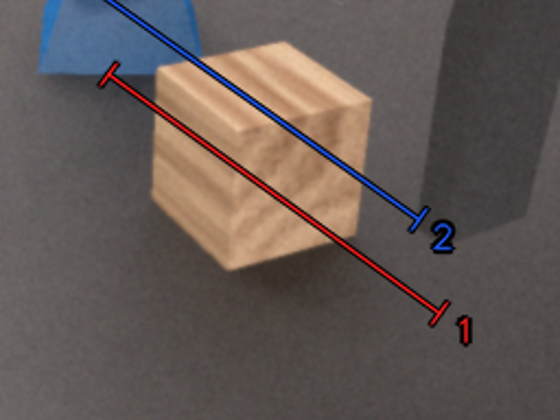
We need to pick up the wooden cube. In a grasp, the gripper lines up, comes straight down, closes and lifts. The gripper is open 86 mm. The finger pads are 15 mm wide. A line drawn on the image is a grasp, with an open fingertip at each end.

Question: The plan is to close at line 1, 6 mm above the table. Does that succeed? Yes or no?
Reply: Yes
